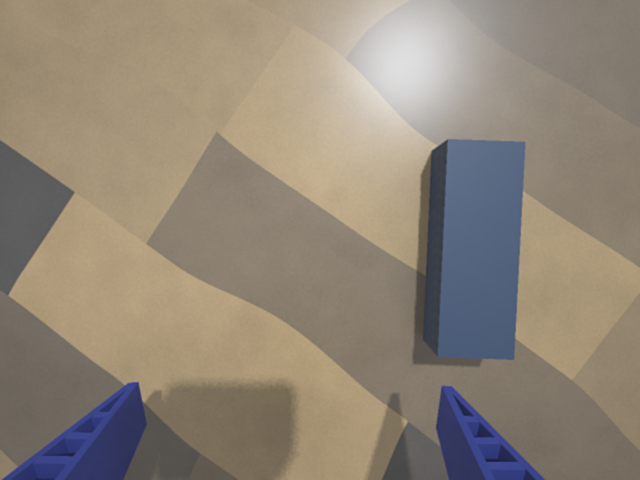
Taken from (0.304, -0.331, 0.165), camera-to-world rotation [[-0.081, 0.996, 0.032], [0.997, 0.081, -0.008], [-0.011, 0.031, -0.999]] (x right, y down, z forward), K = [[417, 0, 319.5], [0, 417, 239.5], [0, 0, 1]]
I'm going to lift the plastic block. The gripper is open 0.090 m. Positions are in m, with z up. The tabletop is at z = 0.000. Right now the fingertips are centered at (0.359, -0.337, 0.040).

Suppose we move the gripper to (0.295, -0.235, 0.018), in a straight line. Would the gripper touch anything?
Yes
